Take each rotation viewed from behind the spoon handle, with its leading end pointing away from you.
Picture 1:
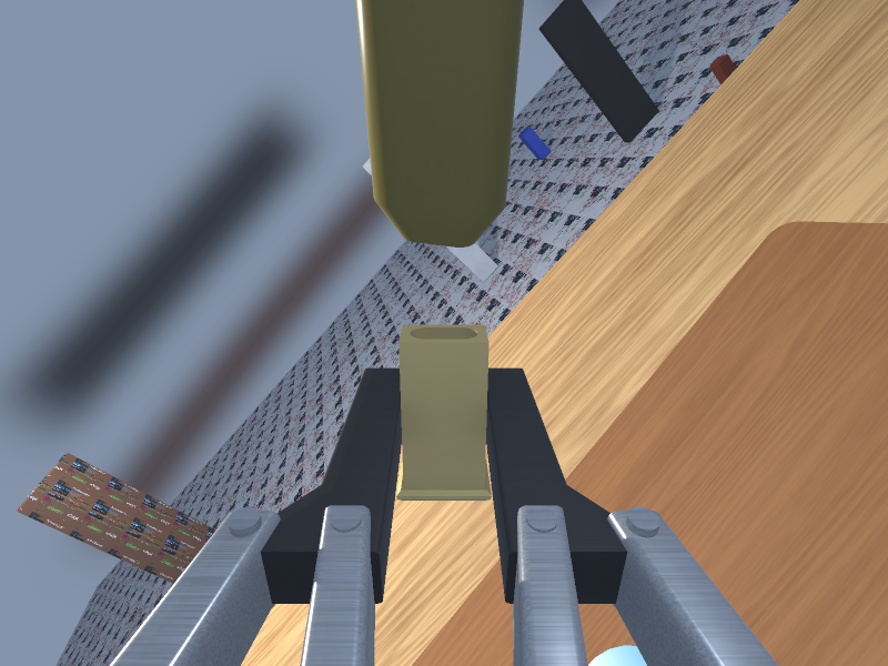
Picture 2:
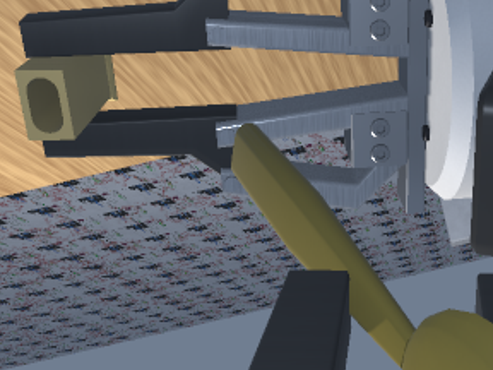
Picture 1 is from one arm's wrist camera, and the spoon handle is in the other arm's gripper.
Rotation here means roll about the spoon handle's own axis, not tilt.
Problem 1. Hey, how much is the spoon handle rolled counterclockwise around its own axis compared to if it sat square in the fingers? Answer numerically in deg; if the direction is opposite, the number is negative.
-13
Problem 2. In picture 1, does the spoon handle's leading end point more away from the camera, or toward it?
Away
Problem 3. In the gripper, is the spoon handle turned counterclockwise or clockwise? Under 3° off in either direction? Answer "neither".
Clockwise
